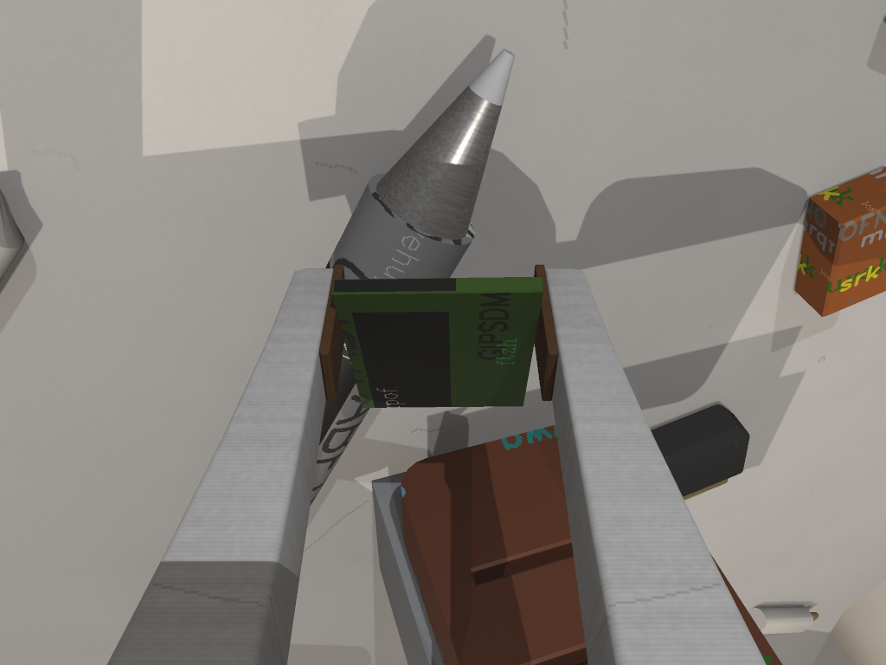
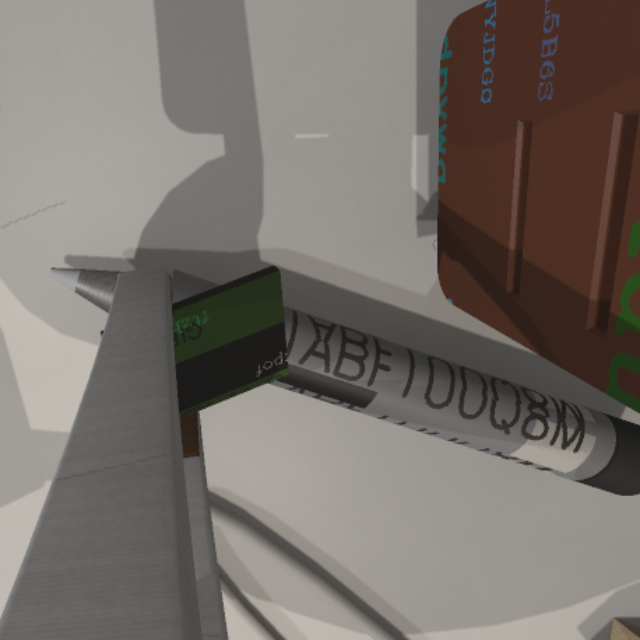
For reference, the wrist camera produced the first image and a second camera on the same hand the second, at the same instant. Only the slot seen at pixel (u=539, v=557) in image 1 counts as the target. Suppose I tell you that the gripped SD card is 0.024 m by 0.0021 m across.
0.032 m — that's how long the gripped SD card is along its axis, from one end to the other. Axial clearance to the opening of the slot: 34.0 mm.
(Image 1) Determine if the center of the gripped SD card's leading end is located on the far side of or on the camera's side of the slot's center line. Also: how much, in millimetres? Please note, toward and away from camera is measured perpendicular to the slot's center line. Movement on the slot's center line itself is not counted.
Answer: 3.9 mm to the far side
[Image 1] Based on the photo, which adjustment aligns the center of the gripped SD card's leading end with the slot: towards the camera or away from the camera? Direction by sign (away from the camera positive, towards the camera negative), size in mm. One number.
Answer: -3.9
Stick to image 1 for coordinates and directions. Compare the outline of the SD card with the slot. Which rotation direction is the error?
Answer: Clockwise
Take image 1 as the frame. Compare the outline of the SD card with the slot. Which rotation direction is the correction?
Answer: Counterclockwise
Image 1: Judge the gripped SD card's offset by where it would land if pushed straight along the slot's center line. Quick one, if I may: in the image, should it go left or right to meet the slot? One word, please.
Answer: right
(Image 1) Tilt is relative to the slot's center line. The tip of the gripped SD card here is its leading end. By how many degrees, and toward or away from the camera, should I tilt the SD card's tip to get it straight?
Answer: 17 degrees, toward the camera.
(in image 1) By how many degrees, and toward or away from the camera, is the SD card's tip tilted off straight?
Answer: 17 degrees, away from the camera.
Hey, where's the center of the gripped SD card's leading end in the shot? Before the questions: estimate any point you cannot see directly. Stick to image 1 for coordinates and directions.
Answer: [442, 401]
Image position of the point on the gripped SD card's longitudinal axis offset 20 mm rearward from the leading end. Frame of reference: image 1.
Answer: [439, 336]
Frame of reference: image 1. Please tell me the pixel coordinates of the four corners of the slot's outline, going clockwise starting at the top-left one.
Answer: [472, 570], [599, 532], [605, 544], [477, 583]
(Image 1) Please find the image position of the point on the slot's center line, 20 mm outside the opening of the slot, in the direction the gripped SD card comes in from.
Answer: [552, 490]
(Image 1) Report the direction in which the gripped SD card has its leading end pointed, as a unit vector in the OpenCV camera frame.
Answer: [0.02, 0.49, 0.87]
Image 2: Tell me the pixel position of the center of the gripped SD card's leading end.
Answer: [282, 323]
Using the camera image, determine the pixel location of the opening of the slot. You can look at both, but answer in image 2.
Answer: [518, 213]
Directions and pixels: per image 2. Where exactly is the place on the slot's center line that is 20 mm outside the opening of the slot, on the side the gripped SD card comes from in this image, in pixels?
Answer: [379, 239]
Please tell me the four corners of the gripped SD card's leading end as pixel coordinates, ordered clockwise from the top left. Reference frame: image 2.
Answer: [274, 264], [280, 269], [289, 374], [284, 368]
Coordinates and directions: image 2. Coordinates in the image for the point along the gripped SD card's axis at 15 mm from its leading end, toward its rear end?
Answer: [208, 352]
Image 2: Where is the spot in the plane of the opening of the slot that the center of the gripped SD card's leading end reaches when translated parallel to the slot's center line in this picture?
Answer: [475, 290]
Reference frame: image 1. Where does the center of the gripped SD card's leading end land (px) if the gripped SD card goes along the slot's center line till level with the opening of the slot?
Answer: [441, 526]
